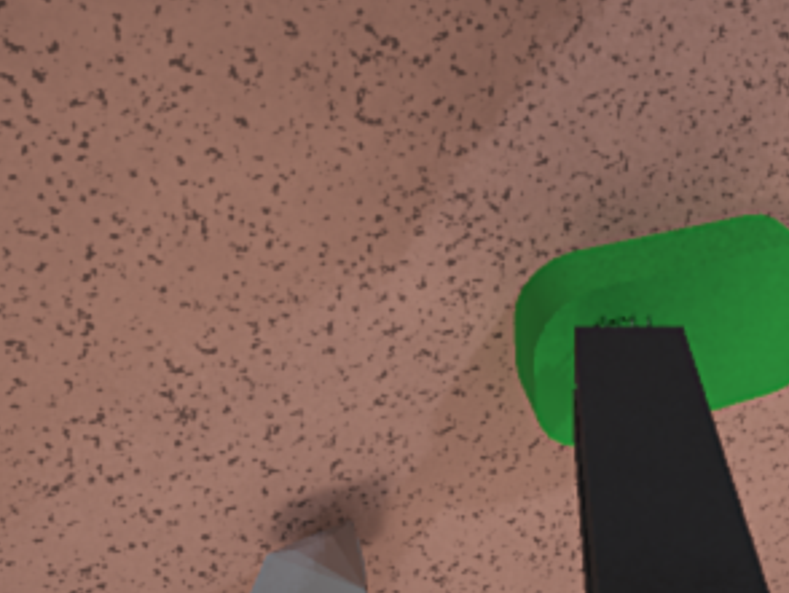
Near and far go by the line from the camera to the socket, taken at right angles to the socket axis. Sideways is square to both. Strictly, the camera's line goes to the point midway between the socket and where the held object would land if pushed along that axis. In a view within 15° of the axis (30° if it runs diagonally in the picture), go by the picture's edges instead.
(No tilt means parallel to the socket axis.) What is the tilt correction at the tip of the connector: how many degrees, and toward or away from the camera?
12° toward the camera

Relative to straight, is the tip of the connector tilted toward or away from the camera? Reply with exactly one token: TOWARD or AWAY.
AWAY

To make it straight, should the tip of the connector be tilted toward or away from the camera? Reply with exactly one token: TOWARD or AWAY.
TOWARD

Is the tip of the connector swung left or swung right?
It's swung right.

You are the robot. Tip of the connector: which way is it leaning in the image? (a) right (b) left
a

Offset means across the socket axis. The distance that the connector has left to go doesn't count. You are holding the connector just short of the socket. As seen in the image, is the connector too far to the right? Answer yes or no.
Yes

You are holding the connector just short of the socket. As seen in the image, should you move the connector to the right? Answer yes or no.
No
